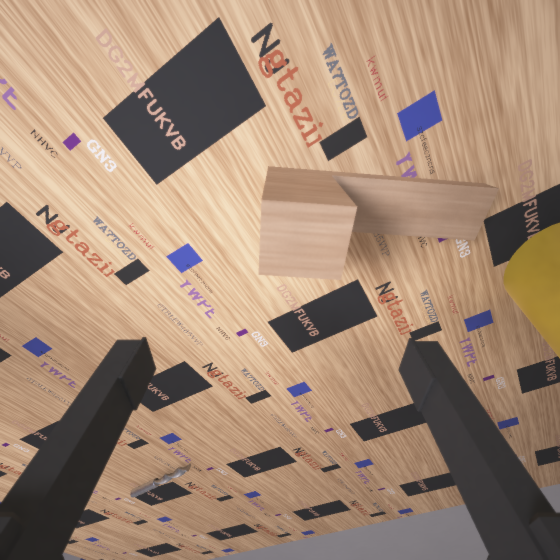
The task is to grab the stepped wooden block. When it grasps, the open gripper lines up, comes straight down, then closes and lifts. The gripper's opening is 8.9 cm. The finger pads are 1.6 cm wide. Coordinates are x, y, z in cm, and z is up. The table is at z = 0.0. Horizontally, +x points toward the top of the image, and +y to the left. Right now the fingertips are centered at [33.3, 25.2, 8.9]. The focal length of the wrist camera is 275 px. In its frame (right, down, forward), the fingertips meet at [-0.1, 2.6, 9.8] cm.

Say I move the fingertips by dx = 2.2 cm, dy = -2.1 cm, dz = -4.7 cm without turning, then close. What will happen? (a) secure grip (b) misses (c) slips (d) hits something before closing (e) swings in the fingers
a
